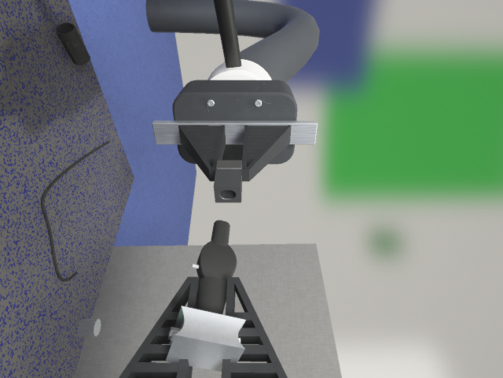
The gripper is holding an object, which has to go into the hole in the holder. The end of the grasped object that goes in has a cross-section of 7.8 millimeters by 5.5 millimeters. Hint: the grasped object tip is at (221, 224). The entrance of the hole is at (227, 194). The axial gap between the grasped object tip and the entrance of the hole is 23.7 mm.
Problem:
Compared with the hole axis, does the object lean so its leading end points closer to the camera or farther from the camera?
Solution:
farther
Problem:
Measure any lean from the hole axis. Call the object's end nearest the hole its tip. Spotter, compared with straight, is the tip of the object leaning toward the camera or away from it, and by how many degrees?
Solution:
Away from the camera, 8.9°
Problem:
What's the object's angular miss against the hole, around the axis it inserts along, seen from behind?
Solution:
19.0 degrees clockwise
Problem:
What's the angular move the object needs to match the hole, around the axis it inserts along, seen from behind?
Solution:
19.0 degrees counterclockwise
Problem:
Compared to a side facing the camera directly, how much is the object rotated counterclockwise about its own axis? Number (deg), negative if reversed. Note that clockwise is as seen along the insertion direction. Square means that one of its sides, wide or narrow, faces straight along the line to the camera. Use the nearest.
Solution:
-10.1
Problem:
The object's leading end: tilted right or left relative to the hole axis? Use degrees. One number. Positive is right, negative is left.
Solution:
1.2
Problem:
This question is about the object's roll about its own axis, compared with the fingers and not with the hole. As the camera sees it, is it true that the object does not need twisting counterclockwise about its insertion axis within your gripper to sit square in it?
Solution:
No
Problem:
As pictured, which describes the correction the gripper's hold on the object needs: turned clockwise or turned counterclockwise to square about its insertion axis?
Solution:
It needs to be turned counterclockwise.
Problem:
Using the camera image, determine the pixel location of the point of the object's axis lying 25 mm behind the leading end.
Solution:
(216, 264)
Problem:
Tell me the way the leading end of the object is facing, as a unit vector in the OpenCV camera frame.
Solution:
[0.01, -0.54, 0.84]
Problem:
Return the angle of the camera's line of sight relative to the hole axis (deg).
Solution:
43.2
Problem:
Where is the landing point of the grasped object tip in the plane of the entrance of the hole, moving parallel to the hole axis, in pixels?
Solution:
(225, 190)
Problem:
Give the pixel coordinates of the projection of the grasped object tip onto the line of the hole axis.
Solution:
(224, 228)
